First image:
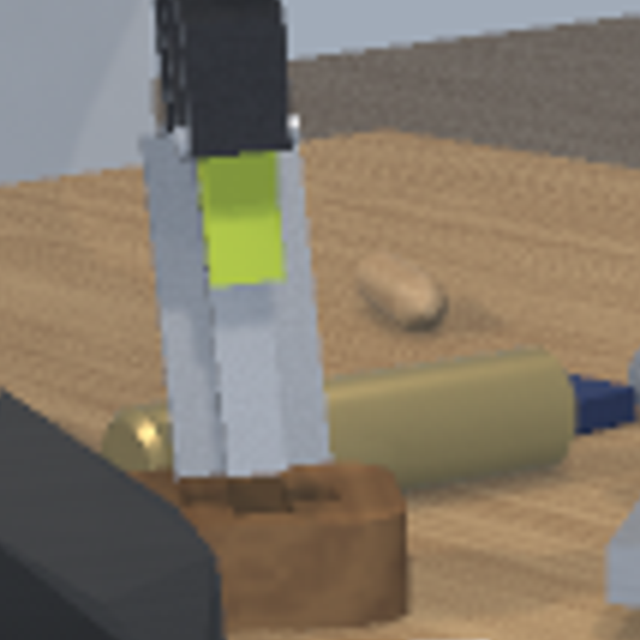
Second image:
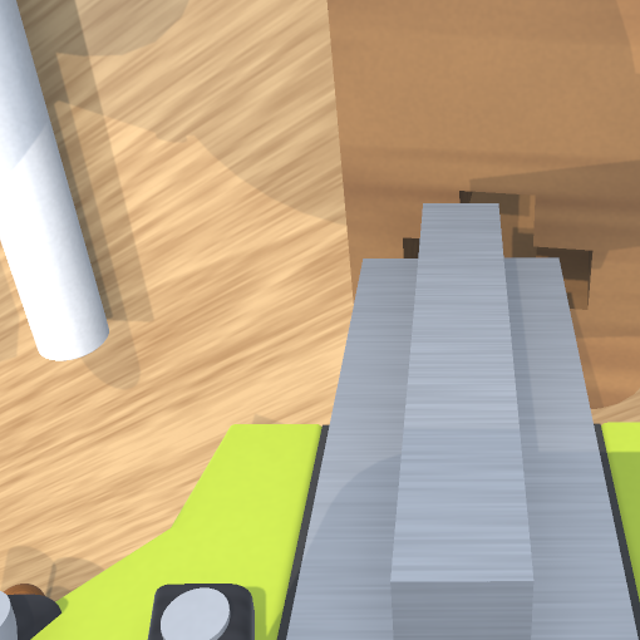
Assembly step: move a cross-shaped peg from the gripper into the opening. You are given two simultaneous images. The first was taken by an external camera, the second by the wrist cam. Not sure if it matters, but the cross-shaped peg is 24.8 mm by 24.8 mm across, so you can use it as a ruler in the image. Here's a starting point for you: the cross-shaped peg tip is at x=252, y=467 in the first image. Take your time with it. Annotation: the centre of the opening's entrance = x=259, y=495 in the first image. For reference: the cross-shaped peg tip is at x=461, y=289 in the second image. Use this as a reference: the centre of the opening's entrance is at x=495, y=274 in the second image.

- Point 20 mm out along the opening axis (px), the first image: x=256, y=374
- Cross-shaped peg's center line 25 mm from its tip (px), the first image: x=236, y=312
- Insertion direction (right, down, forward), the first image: [0.03, 0.98, 0.20]
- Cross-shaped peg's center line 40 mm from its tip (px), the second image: x=462, y=539
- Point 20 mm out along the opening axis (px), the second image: x=478, y=375
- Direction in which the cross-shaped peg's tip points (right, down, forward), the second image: [-0.01, -0.43, 0.90]
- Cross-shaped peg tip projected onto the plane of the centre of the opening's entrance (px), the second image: x=466, y=264
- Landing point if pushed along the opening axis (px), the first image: x=253, y=501
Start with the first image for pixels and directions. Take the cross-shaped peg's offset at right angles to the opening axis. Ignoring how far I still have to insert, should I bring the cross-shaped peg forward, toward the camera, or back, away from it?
I should bring it back.
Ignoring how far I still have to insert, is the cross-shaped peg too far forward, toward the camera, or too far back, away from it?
It's too far forward.
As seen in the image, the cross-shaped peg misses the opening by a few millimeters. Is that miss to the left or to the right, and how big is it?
To the left, 1 mm
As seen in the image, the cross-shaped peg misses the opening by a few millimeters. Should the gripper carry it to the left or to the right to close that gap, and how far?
To the right, 1 mm
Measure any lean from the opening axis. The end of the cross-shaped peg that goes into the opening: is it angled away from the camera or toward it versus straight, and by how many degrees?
Toward the camera, 8°
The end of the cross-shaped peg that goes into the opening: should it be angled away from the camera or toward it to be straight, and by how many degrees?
Away from the camera, 8°
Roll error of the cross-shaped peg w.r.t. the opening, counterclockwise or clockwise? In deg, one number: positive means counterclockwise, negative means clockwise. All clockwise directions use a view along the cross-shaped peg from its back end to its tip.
0
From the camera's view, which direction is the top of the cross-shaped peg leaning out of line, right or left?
Left
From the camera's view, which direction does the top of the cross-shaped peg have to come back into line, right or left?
Right
